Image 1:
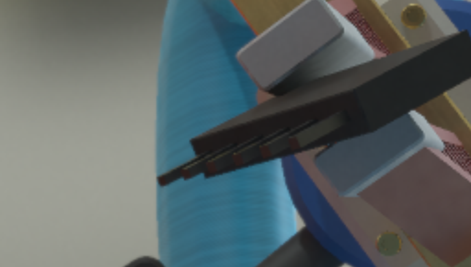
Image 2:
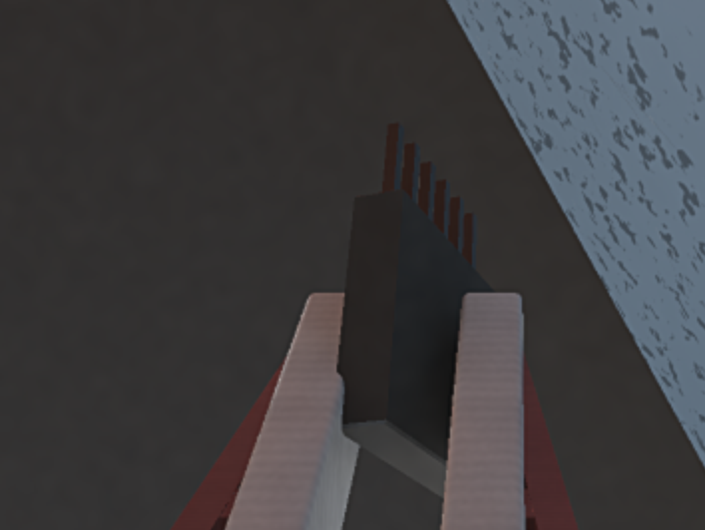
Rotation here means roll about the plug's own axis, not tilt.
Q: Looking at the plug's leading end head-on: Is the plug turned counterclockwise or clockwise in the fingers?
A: clockwise
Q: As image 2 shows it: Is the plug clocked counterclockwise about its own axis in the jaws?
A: yes
